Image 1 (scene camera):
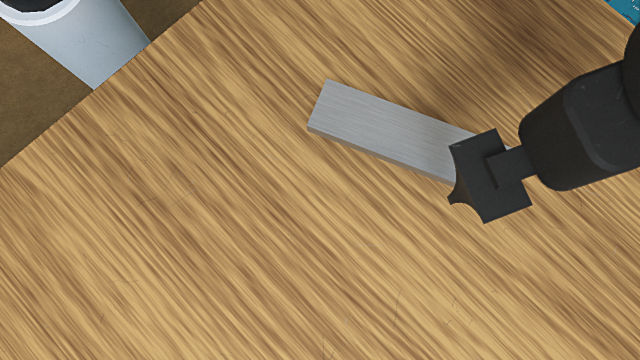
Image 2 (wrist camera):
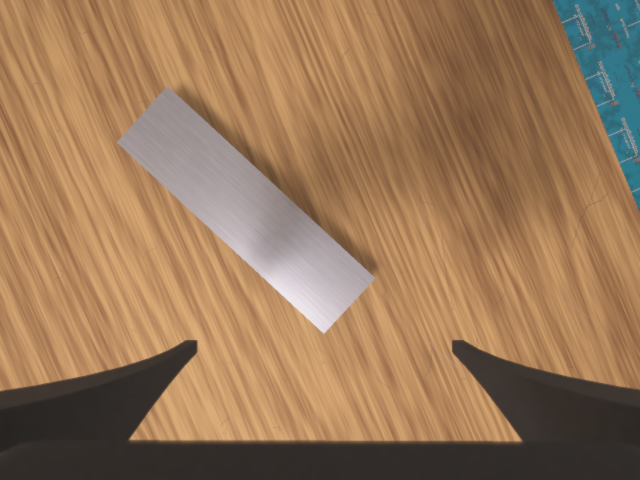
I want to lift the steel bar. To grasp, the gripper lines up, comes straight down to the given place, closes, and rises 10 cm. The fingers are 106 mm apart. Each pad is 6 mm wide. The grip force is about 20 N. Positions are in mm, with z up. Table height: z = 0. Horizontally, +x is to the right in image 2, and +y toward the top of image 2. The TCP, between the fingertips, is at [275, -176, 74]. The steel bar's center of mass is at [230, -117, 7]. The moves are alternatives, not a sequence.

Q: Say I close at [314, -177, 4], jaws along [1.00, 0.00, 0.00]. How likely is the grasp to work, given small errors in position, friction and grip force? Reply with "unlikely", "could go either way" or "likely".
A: unlikely

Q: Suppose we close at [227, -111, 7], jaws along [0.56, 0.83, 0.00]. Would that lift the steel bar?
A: Yes

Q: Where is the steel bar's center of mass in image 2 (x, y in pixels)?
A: [248, 211]

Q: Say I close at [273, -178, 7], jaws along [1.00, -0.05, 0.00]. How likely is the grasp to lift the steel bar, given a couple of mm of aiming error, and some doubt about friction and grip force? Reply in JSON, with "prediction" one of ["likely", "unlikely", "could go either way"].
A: {"prediction": "unlikely"}

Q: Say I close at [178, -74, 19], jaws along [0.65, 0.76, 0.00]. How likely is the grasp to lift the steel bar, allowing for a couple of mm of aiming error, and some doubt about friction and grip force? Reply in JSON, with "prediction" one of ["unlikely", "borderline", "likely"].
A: {"prediction": "unlikely"}

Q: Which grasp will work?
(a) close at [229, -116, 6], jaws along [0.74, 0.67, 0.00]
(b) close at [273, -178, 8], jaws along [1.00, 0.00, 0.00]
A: (a)
